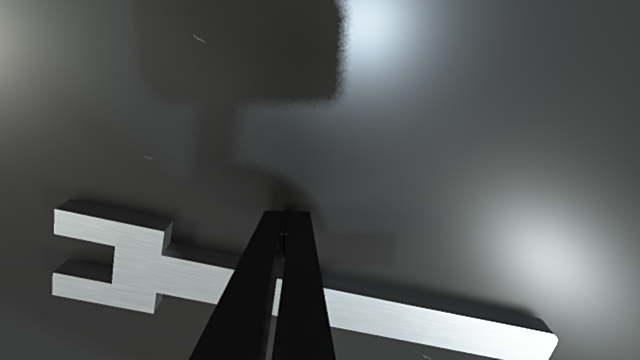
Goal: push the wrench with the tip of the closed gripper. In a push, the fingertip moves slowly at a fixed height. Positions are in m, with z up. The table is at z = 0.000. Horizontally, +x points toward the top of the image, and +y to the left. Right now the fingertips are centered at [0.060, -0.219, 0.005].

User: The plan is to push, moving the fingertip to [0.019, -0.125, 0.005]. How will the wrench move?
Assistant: It slides, and turns counterclockwise by about 20° (seen from above).

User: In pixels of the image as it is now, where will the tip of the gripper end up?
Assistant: [81, 304]

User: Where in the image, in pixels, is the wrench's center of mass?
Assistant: [295, 293]
